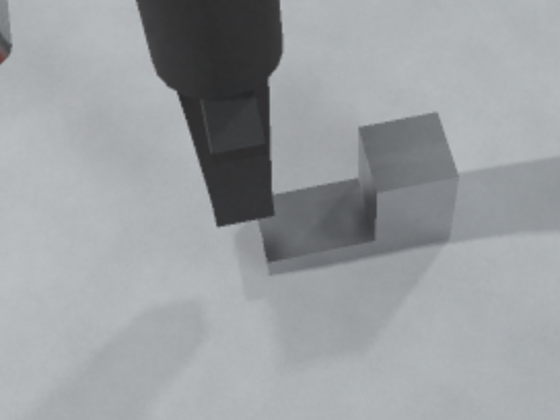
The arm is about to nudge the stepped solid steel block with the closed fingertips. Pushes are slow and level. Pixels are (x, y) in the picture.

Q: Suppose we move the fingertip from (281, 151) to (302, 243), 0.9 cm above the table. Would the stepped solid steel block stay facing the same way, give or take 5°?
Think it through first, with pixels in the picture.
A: In the picture, it goes mostly down.
The center of mass is at (382, 195). Projected to the push's height, it's at (381, 208).
The push's line passes left of the center of mass.
Pushing down, left of the center of mass, turns it counterclockwise.
Answer: No.
